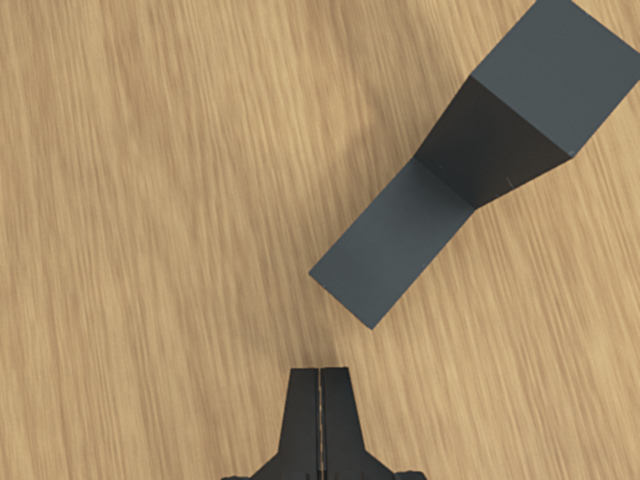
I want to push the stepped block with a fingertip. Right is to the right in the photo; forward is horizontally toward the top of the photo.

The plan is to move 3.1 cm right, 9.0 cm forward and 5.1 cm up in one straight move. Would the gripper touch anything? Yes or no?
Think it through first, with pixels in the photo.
Path of the gripper's tip: (319, 378) to (449, 36)
Height above the table: 0.6 cm to 5.7 cm
After 2.2 cm, a finger hits the stepped block at (370, 329).
Answer: Yes
